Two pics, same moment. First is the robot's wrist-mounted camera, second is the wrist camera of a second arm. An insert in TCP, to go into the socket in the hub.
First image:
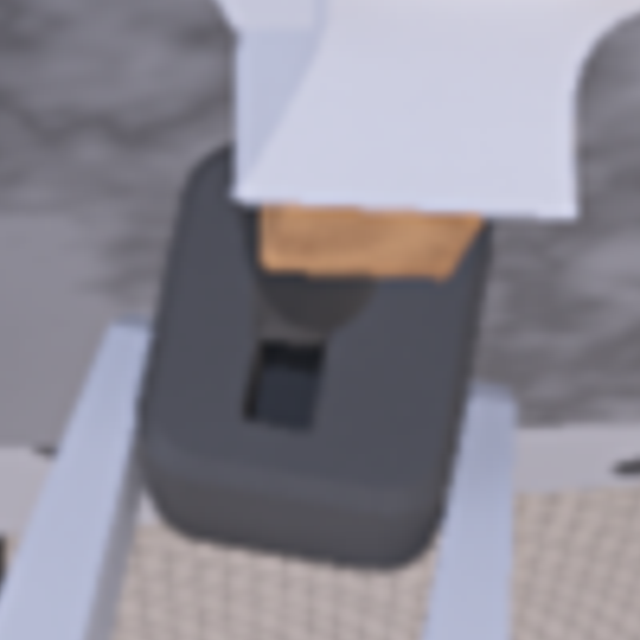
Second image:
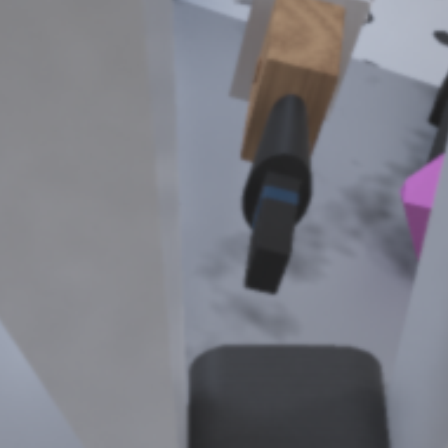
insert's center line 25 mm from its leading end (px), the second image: (284, 139)
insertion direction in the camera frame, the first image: [-0.03, 0.42, 0.91]
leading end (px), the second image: (266, 272)
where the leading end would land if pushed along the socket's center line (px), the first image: (286, 367)
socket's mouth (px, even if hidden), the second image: (271, 383)
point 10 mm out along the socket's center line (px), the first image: (287, 320)
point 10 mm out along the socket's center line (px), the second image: (268, 318)
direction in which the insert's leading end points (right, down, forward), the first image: [-0.16, 0.39, 0.91]
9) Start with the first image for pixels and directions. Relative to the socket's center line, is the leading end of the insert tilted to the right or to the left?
left
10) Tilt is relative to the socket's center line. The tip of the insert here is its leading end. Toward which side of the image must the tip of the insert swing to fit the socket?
Right
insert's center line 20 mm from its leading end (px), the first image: (334, 172)
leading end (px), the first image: (287, 281)
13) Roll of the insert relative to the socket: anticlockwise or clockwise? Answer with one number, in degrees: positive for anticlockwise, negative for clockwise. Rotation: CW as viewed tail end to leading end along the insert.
10
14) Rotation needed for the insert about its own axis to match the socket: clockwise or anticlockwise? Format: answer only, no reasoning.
clockwise
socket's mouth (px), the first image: (287, 367)
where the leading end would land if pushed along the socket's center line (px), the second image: (270, 383)
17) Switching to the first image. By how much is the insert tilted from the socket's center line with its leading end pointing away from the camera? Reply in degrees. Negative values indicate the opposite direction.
1
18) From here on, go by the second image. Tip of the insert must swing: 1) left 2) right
2
